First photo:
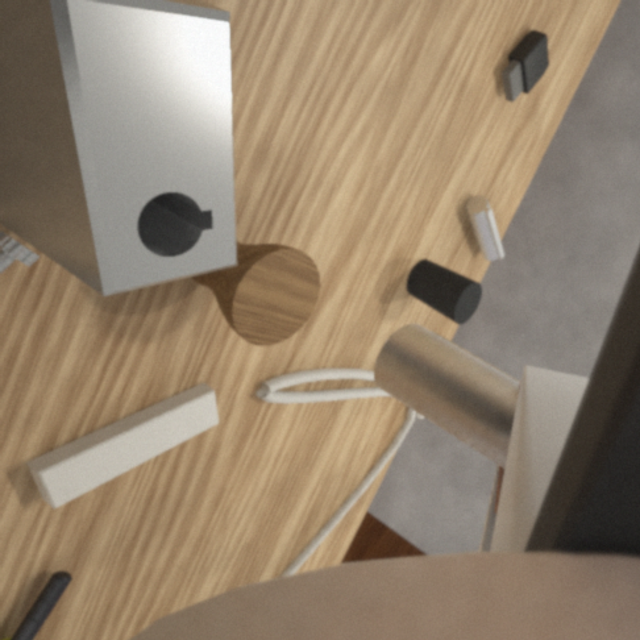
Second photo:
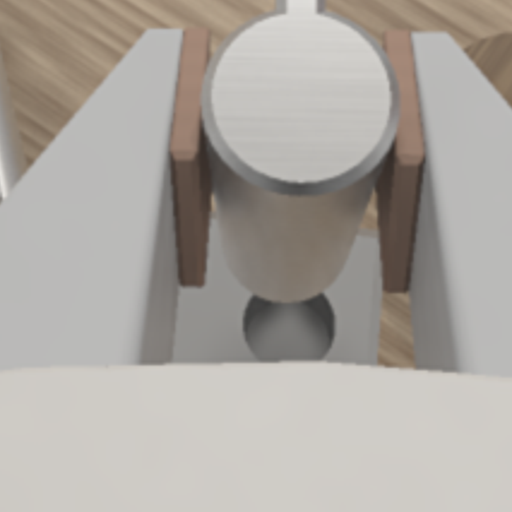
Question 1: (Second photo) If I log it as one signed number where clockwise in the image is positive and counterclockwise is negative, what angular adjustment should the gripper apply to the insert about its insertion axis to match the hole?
5°
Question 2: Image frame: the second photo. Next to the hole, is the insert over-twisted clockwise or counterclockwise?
counterclockwise
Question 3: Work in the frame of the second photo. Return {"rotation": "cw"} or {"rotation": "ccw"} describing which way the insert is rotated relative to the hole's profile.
{"rotation": "ccw"}
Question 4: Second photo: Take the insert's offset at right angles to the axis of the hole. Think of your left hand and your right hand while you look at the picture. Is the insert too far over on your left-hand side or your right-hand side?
It's too far over on the left-hand side.
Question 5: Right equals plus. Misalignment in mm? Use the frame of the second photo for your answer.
-1.3 mm
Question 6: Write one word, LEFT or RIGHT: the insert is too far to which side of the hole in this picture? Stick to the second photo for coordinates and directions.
LEFT
